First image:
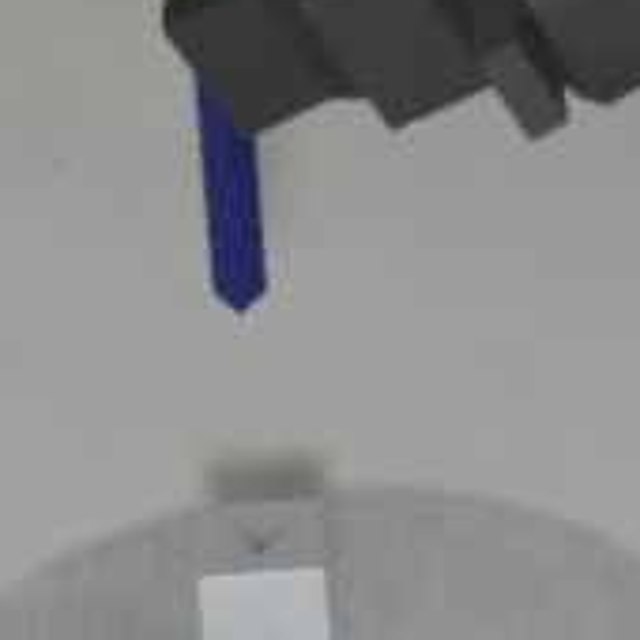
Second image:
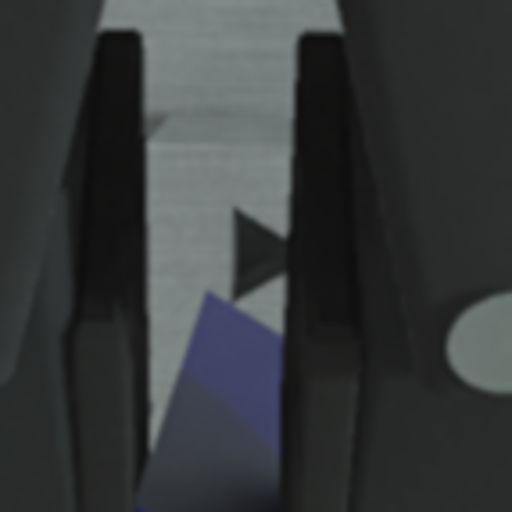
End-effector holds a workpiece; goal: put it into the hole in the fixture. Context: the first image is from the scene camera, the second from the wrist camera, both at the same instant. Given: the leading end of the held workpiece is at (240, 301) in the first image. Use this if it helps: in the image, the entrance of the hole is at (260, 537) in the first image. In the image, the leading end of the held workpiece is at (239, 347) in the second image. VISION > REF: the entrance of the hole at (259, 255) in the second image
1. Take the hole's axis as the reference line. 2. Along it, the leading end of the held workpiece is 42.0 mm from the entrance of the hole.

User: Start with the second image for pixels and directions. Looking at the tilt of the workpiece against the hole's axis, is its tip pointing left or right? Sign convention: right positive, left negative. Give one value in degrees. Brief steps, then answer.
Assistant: Tip at (239, 347)
30 mm back along its center line: (217, 450)
If it were straight, that would be at (218, 450)
The difference has a component of 0.2 px left
At about 17.53 px/mm, that's 0.2 / 17.53 = 0.0 mm
Its tail end leans asin(0.0 / 30) = 0° that way
=> 0
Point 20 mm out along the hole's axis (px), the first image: (251, 427)
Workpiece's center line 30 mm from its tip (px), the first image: (225, 123)
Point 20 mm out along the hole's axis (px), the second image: (251, 293)
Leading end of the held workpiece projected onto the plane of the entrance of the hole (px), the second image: (258, 256)
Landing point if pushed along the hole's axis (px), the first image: (259, 537)
